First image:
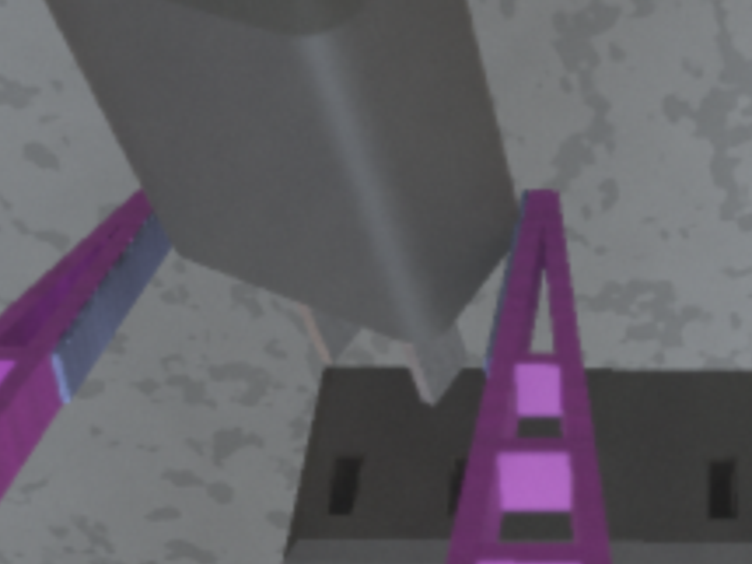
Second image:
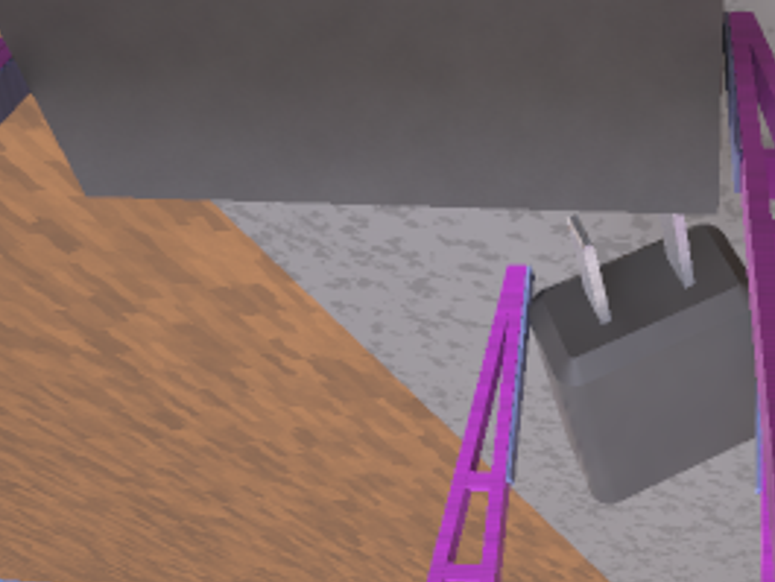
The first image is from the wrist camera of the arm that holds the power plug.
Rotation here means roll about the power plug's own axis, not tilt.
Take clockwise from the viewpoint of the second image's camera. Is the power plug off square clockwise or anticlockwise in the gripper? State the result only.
anticlockwise
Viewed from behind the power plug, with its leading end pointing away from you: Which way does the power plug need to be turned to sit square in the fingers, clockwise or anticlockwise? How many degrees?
anticlockwise, 27 degrees
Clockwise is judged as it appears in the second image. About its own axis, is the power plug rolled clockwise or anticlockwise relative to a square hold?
anticlockwise
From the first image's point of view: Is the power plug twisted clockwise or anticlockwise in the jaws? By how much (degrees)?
clockwise, 27 degrees
